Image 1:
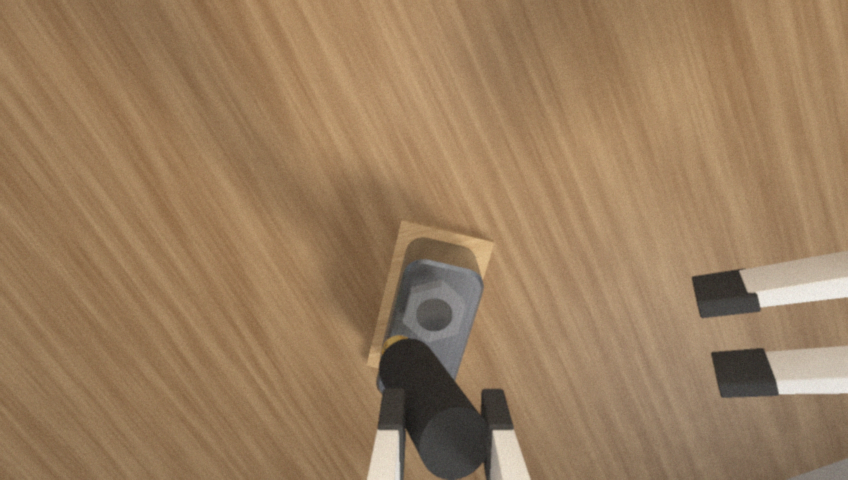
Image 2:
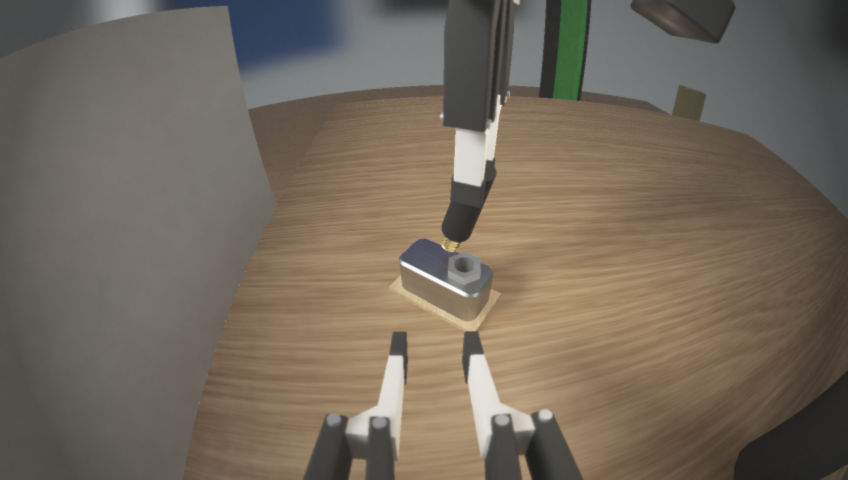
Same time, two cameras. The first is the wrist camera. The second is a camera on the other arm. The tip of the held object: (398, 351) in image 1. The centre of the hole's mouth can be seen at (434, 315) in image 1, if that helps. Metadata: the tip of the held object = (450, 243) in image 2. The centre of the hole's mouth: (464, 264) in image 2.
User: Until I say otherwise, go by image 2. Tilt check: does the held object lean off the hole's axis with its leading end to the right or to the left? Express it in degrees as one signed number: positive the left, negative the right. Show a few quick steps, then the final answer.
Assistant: Leading end at (450, 243)
50 mm back along its center line: (465, 207)
If it were straight, that would be at (451, 192)
The difference has a component of 14.2 px to the right
At about 1.41 px/mm, that's 14.2 / 1.41 = 10.1 mm
Its back end leans asin(10.1 / 50) = 12° that way, so its leading end points to the left
=> 12
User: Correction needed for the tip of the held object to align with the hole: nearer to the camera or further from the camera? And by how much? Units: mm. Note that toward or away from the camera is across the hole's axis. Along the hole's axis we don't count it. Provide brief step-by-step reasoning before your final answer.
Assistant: Image 2: leading end at (450, 243), hole at (464, 264)
Image 1: leading end at (398, 351), hole at (434, 315)
Let g be the gap along the axis, d the offset away from image 2's camera, and s the offset to the right in image 2
s ≈ -12.3 mm
In image 2 it looks 16.0 mm out along the axis: 0.71 g + 0.71 d + 0.03 s = 16.0
In image 1 it looks -17.2 mm across the axis (right is positive): -0.98 d - 0.22 s = -17.2
Solving: g = 2.7 mm, d = 20.3 mm
=> 20.3 mm nearer
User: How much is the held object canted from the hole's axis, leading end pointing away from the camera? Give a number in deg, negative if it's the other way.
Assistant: 17
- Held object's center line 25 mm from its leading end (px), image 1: (408, 368)
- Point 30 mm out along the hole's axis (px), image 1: (435, 351)
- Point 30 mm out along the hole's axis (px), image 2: (466, 235)
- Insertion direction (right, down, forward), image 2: [0.03, 0.77, 0.64]
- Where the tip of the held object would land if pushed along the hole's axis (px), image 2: (450, 246)
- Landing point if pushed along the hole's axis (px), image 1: (398, 348)
